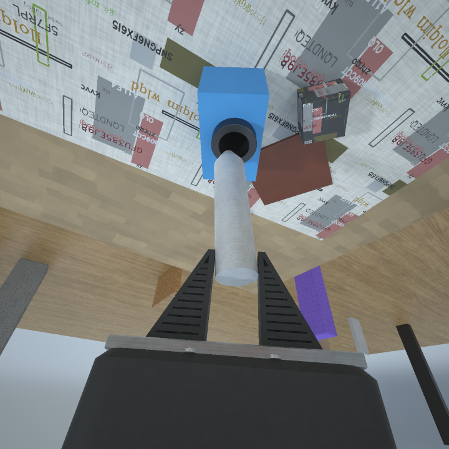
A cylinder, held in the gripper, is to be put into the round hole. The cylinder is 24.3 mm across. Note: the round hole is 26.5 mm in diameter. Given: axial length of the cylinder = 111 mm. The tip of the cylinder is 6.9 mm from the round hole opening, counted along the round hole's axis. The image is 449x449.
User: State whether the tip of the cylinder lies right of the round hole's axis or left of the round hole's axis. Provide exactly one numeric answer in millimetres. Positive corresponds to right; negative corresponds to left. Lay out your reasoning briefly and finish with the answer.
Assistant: Tip at (228, 155), round hole at (233, 146)
Gap along the axis ≈ 6.9 mm
Pushed straight in, it lands at (228, 150)
Its miss has a component of 5.4 px left
Scale that way ≈ 1.16 px/mm
Offset = 5.4 / 1.16 = 4.7 mm
So: -4.7

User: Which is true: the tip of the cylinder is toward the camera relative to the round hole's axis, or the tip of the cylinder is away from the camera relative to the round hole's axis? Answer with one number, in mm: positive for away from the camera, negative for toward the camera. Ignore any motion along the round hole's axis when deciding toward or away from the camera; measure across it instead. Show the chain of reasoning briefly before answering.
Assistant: Tip at (228, 155), round hole at (233, 146)
Gap along the axis ≈ 6.9 mm
Pushed straight in, it lands at (228, 150)
Its miss has a component of 4.4 px away from the camera
Scale that way ≈ 1.03 px/mm
Offset = 4.4 / 1.03 = 4.3 mm
So: 4.3

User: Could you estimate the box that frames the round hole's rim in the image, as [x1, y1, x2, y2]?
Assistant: [218, 131, 249, 159]

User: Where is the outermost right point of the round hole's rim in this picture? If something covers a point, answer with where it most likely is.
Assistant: (249, 146)

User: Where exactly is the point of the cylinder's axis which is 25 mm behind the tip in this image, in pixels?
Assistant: (229, 175)

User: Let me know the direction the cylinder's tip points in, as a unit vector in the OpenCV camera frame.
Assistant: [-0.03, -0.80, 0.60]

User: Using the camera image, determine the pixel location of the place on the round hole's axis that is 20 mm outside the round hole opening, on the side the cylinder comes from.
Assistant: (233, 160)

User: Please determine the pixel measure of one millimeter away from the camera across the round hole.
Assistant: 1.0

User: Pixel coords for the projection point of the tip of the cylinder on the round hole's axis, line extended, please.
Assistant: (233, 151)
